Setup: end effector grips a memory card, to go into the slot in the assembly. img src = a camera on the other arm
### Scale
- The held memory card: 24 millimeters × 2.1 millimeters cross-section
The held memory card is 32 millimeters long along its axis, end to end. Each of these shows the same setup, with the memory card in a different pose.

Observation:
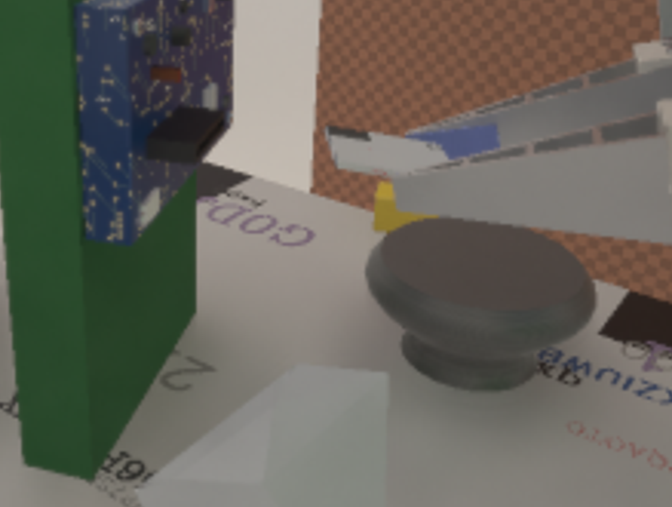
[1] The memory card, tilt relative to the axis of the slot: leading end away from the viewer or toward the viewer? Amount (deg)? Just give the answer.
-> toward, 21°
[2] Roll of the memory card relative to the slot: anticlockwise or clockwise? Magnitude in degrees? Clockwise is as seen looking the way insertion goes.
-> 0°
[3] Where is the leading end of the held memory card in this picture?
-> (330, 145)
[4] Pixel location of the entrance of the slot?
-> (210, 136)

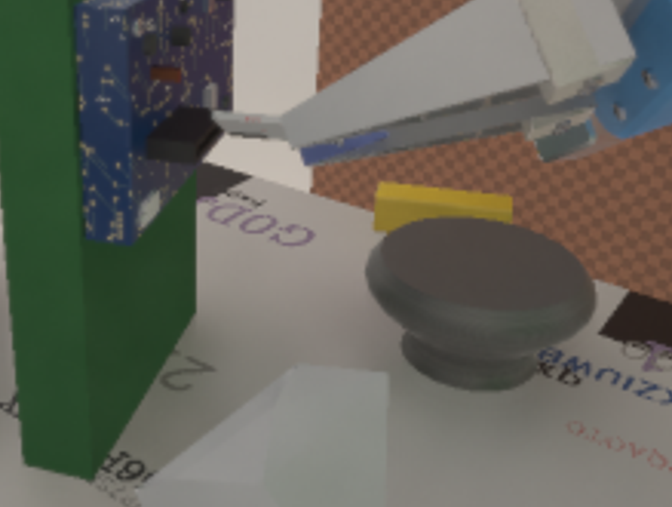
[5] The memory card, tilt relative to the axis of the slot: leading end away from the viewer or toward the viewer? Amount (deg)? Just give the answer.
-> toward, 2°
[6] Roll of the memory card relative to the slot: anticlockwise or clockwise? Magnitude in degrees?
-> clockwise, 31°
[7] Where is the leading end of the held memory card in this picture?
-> (221, 124)
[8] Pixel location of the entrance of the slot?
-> (210, 136)

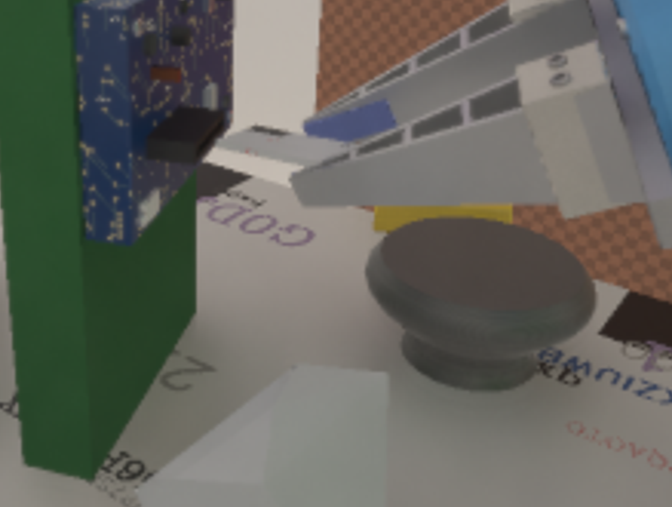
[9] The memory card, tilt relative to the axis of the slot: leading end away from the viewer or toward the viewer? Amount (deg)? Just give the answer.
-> away, 11°
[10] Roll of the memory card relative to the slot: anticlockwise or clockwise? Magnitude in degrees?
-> clockwise, 8°
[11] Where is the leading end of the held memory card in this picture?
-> (235, 135)
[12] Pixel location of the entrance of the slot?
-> (210, 136)

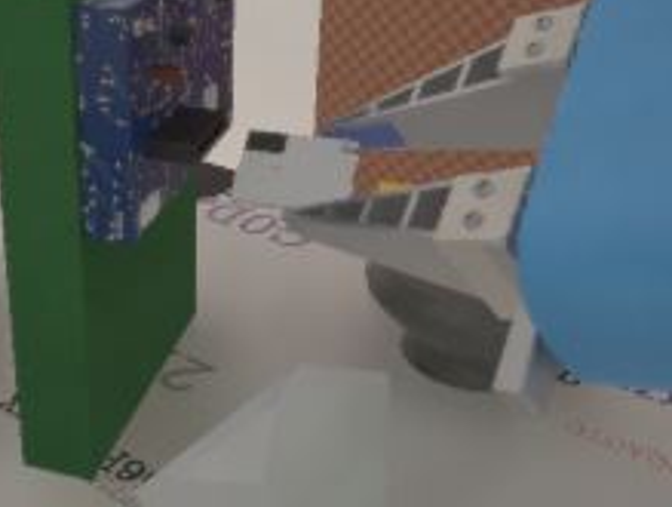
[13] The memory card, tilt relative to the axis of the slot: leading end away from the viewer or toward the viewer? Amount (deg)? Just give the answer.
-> 0°
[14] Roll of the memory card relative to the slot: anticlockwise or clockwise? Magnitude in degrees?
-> anticlockwise, 33°
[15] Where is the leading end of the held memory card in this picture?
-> (239, 165)
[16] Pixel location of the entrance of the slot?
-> (210, 136)
